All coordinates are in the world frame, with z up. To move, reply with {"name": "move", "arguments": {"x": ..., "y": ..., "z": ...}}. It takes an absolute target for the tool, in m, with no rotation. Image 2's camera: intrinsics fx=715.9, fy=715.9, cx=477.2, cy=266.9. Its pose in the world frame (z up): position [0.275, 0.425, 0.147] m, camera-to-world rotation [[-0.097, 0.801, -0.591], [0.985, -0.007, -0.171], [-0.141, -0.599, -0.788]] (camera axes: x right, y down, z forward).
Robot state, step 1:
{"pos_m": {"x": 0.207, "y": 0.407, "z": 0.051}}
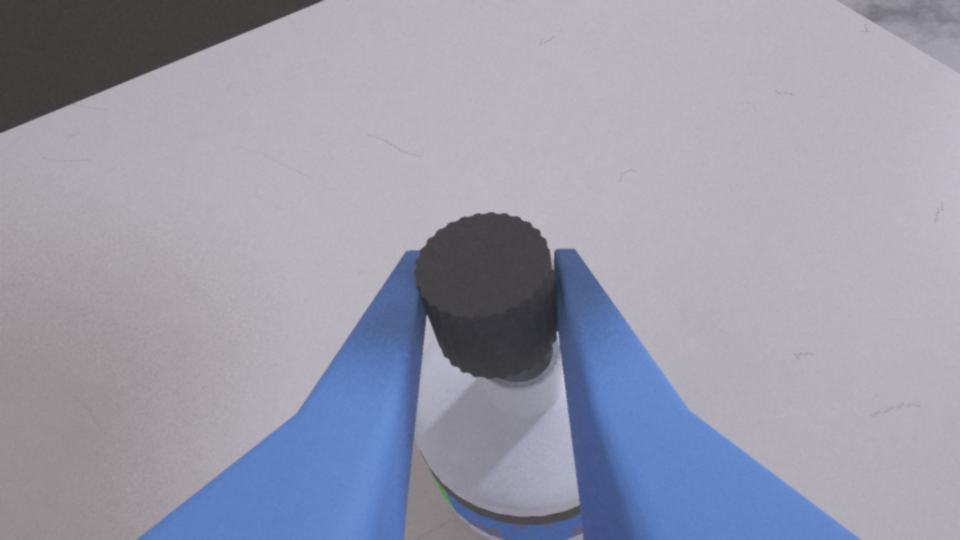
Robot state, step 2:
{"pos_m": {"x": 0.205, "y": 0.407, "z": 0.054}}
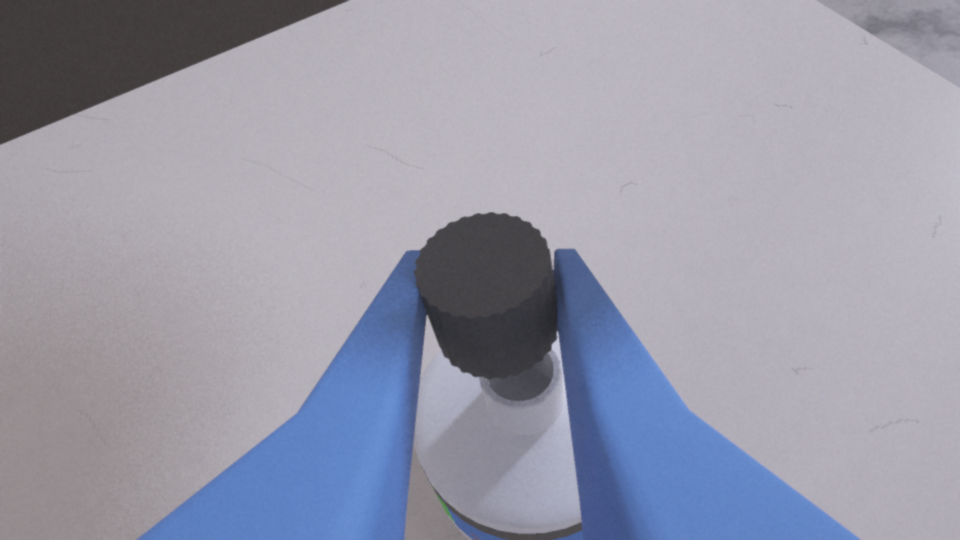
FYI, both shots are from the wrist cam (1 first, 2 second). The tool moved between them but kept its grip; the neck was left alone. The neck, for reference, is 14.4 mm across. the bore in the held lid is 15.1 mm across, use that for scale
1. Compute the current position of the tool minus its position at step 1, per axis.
{"x": -0.002, "y": 0.000, "z": 0.003}
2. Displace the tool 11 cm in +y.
{"name": "move", "arguments": {"x": 0.205, "y": 0.517, "z": 0.054}}
